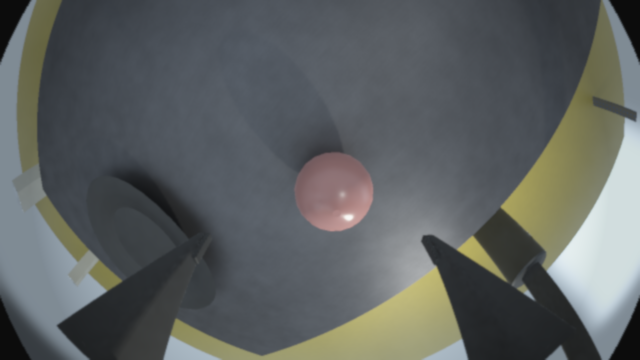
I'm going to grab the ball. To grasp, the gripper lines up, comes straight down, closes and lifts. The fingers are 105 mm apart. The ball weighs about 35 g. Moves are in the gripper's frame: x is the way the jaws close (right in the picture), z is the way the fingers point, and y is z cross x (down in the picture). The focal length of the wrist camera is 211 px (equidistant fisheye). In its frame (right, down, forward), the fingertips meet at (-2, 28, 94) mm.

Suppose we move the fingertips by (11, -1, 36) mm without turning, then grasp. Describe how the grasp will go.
It's held firmly, and lifts cleanly.

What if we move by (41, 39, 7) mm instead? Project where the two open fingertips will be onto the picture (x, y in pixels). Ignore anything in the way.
(296, 280) and (450, 268)

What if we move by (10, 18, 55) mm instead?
(259, 207) and (398, 208)
